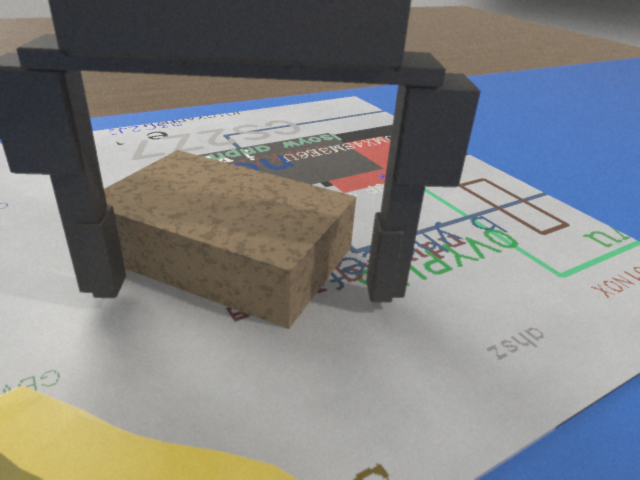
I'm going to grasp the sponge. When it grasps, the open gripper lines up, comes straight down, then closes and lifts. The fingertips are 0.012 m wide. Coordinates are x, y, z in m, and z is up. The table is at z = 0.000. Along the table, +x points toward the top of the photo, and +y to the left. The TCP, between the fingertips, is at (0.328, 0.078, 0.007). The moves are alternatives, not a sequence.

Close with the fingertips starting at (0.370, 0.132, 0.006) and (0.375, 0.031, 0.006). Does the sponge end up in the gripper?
No

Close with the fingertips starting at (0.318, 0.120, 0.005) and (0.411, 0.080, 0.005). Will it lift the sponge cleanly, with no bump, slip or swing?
Yes

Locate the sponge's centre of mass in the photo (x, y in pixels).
(224, 226)

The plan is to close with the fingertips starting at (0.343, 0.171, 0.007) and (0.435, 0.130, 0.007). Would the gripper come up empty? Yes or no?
Yes

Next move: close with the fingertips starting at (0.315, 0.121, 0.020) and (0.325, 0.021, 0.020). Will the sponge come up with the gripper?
No.

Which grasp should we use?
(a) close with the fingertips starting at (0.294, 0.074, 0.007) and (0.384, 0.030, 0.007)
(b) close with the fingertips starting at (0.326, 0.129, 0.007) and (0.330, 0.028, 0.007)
(a)

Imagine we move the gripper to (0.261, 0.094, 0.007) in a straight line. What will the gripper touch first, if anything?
The banana

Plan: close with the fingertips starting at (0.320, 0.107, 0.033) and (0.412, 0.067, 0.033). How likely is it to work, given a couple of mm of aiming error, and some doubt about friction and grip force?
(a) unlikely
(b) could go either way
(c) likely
a

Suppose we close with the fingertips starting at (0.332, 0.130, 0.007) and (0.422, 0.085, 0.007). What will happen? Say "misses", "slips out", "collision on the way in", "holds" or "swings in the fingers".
holds

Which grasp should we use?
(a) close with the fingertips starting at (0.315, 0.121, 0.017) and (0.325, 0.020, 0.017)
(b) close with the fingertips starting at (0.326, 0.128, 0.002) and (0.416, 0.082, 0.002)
(b)

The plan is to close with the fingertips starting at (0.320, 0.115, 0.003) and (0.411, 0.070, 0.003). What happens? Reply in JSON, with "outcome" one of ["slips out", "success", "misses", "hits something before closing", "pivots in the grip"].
{"outcome": "success"}

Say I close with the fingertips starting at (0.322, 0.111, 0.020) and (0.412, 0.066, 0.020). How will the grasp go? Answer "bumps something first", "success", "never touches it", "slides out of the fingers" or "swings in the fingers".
success
